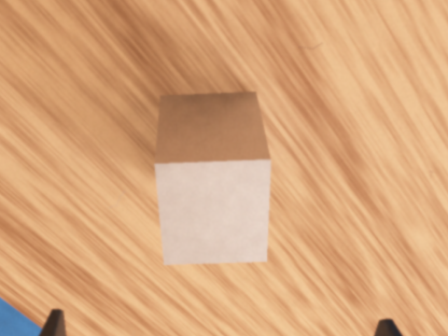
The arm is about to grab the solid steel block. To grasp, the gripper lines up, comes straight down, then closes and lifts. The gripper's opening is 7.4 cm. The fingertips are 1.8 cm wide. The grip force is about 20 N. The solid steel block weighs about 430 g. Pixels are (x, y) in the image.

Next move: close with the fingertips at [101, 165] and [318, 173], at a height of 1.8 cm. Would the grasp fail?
No.
